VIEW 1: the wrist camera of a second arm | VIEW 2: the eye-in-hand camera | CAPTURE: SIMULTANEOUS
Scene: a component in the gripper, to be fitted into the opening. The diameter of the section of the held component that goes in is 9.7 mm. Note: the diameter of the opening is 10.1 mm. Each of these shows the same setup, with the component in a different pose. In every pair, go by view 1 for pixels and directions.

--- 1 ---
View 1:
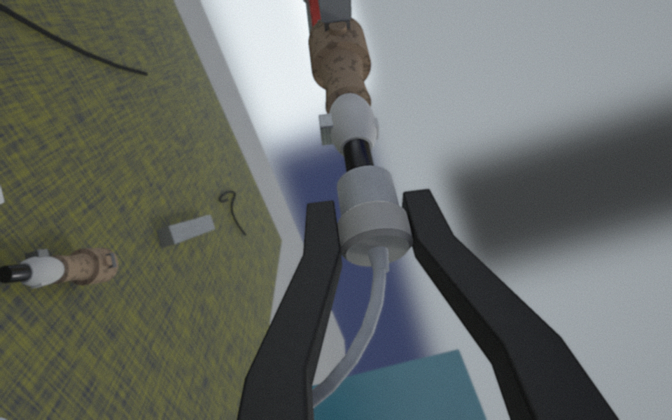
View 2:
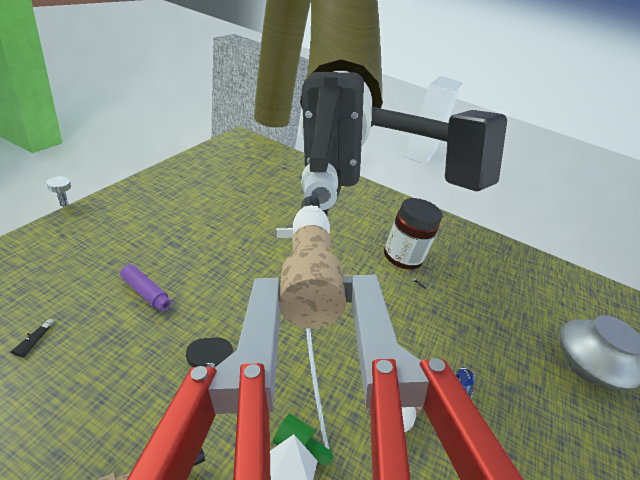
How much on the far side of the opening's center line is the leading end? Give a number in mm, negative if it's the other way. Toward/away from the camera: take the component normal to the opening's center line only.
+5.4

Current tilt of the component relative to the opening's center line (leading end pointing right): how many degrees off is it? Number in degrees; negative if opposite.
0
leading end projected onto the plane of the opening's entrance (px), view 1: (364, 194)

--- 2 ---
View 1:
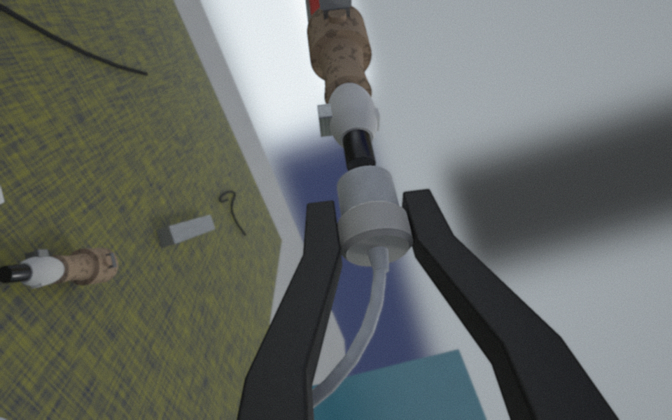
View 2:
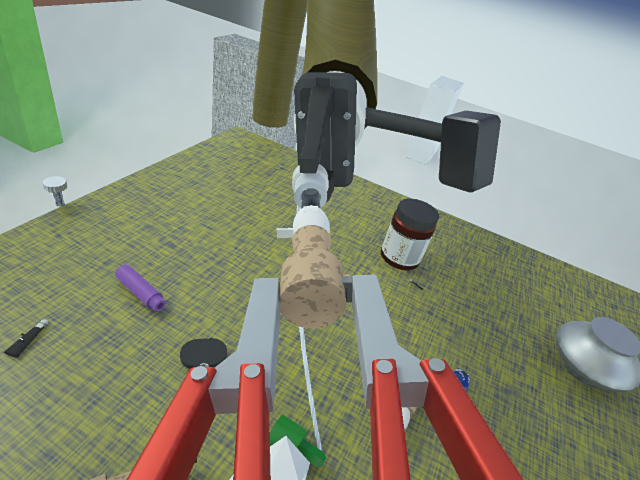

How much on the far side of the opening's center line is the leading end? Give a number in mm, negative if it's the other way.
0.0

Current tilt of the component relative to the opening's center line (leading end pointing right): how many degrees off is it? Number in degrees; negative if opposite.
0

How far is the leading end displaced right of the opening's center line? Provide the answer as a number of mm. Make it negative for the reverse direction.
0.0
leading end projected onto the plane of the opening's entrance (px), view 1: (364, 184)

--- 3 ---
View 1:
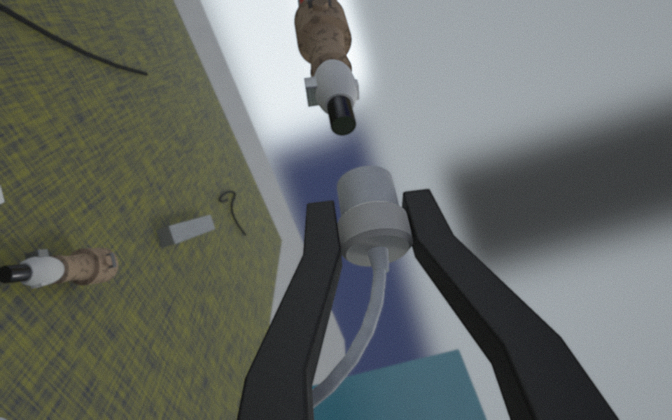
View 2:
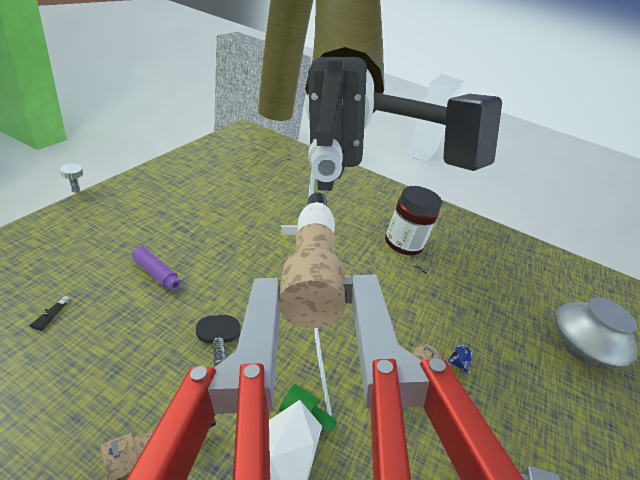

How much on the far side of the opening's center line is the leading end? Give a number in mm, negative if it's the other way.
+5.7

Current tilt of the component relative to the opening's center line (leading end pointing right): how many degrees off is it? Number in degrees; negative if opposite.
+2

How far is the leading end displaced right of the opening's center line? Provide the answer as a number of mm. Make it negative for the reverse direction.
-3.6
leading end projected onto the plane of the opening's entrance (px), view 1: (355, 196)
